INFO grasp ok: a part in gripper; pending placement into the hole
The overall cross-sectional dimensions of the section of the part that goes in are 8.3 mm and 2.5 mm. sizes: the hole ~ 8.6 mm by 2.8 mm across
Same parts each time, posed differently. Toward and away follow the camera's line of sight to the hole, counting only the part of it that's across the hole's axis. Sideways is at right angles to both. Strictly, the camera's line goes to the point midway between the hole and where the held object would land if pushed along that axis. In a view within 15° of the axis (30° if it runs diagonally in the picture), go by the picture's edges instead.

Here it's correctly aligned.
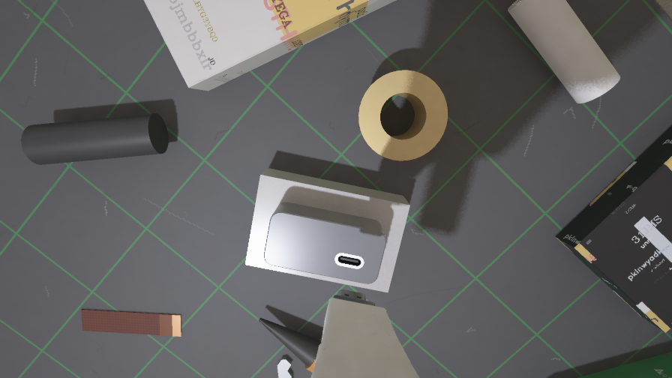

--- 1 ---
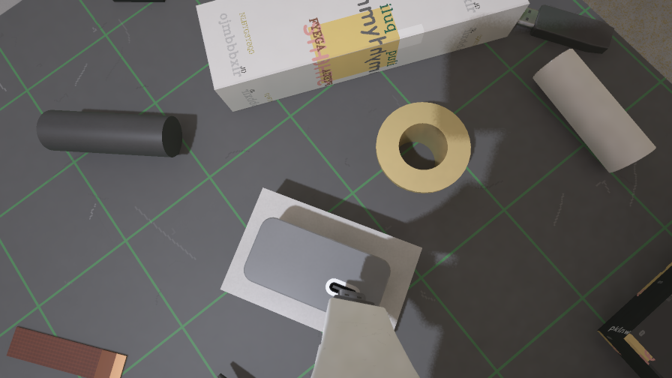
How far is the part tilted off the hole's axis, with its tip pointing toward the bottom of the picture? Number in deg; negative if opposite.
-22
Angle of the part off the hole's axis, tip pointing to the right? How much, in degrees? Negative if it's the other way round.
-2
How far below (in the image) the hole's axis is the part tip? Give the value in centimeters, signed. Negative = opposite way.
0.1
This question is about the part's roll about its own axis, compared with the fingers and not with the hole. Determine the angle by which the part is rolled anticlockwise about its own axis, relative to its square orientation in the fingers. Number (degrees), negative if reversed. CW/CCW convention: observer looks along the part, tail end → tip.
-1
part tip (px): (351, 294)
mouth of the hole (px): (342, 290)

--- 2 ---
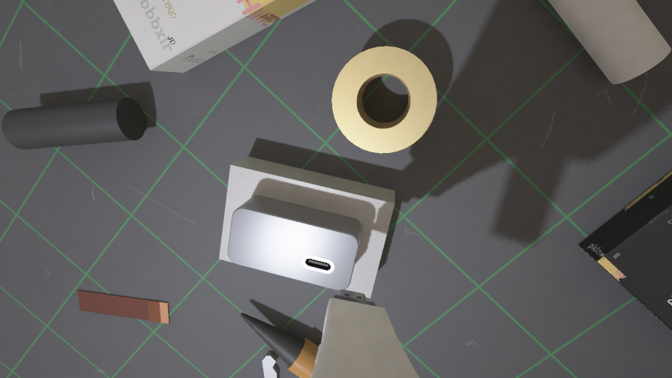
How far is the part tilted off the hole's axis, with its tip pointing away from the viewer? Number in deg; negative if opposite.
6
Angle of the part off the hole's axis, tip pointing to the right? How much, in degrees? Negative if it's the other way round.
-7
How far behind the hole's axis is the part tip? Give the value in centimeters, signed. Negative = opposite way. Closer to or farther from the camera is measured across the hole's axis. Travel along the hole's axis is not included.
0.0
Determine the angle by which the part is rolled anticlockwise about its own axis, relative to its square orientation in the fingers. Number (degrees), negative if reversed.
0
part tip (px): (351, 294)
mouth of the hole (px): (318, 264)

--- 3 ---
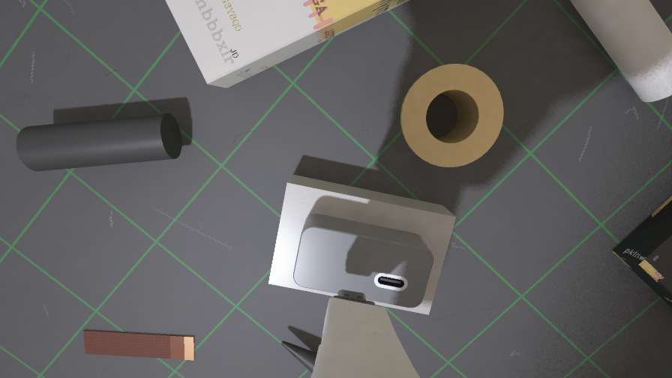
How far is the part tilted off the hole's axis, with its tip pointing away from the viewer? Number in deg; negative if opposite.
0
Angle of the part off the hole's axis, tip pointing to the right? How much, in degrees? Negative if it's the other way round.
0
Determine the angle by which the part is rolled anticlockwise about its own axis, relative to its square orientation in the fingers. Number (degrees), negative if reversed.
2
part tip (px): (351, 294)
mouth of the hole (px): (390, 281)

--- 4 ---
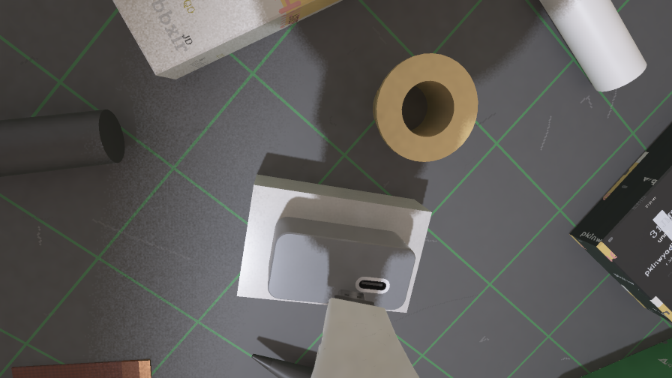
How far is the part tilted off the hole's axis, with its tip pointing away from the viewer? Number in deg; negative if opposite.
5
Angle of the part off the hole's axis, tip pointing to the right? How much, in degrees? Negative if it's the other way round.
8
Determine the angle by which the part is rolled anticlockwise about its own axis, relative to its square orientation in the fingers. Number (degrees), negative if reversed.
0
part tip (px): (351, 294)
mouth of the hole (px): (372, 285)

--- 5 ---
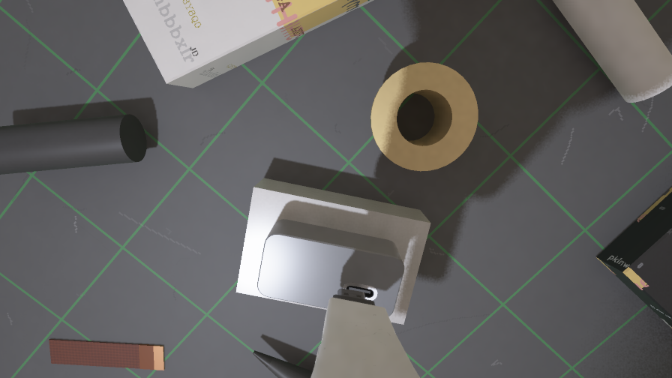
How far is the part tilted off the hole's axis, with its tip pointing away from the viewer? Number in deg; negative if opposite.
-1
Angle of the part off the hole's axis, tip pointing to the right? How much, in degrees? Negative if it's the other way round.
0
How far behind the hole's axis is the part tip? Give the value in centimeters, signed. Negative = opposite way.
-0.1
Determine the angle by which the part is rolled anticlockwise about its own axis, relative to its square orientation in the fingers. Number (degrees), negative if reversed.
1
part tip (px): (351, 293)
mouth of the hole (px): (359, 291)

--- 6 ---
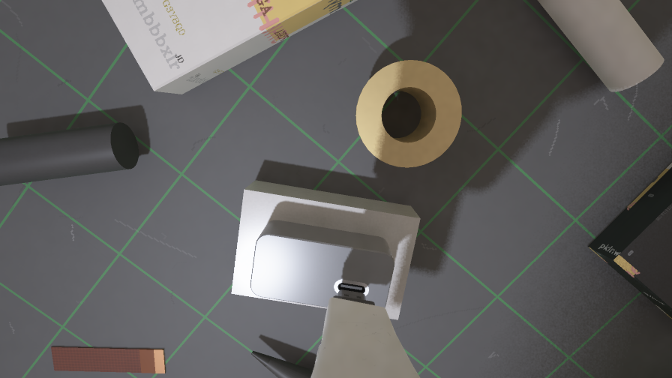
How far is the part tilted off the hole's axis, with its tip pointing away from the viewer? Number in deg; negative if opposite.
0
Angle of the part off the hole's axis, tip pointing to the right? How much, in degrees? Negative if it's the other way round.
0
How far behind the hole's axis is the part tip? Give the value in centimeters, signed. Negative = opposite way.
0.0
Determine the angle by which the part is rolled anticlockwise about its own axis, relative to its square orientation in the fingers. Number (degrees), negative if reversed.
2
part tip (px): (351, 294)
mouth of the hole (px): (351, 288)

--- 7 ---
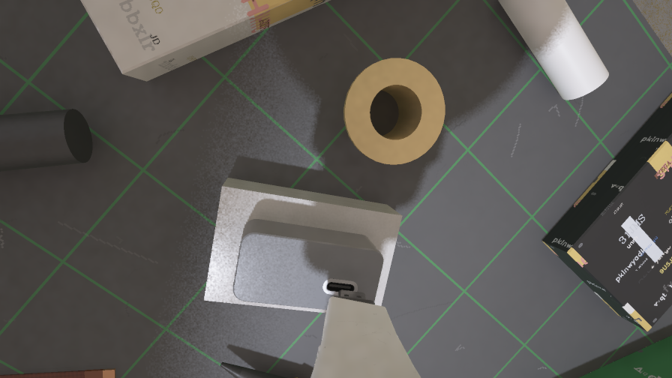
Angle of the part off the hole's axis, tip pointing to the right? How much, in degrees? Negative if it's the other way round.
10
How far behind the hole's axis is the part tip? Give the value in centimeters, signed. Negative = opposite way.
0.3
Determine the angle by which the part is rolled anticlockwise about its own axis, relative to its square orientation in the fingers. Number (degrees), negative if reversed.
5
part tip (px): (351, 294)
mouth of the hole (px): (340, 287)
